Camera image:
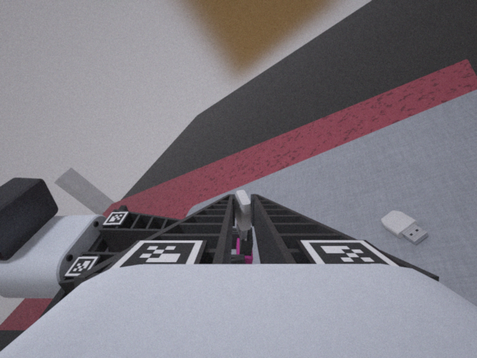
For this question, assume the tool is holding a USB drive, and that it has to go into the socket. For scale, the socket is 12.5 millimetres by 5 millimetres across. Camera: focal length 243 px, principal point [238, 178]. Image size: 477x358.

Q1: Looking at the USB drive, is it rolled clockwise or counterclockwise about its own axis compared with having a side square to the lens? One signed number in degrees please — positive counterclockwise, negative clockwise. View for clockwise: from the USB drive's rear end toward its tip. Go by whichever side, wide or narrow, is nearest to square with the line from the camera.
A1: 20
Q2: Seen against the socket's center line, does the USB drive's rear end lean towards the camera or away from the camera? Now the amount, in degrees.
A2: Towards, 3 deg
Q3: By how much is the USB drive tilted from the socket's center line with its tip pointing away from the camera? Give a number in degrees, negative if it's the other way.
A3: 3
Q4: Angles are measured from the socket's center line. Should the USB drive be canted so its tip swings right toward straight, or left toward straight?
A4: Left
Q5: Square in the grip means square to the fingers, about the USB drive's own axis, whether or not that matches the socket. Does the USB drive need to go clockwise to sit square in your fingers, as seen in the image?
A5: Yes
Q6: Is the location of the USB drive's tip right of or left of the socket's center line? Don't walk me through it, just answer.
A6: Left
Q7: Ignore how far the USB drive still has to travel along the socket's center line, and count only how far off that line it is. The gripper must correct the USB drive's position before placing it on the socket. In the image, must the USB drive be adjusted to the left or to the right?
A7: To the right
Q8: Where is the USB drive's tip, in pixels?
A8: [241, 232]
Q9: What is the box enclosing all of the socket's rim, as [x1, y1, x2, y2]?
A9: [243, 228, 250, 241]
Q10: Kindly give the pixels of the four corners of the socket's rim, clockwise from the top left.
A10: [243, 228], [250, 228], [250, 241], [243, 241]
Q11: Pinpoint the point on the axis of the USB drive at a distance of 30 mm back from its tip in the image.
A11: [243, 200]
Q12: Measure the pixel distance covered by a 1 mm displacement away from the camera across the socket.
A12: 1.0
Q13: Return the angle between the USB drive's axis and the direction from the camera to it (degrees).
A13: 42 deg
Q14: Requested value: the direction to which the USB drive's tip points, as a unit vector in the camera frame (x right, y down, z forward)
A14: [-0.03, 0.81, 0.59]
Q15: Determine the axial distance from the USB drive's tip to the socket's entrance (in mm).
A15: 1 mm
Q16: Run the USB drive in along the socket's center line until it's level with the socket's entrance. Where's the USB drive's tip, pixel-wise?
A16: [241, 234]
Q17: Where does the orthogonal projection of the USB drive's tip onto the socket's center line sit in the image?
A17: [247, 233]
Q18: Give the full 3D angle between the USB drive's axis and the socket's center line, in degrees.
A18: 4 deg
